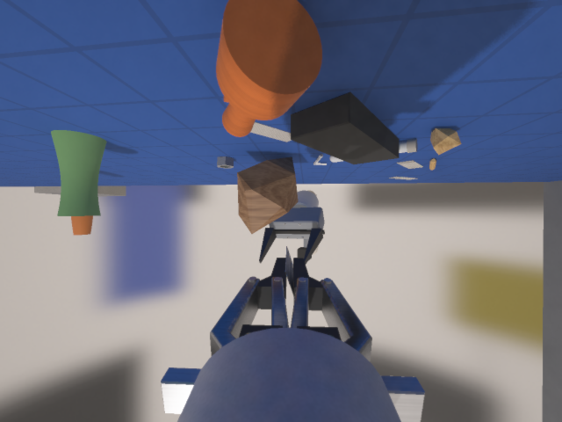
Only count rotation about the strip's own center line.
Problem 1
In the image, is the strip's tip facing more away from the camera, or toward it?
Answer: Away
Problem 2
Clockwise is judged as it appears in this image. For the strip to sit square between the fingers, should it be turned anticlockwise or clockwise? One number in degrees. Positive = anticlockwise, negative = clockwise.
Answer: -18
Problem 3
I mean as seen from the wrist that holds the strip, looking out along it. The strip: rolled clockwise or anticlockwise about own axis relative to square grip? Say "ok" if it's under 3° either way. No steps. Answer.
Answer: Anticlockwise
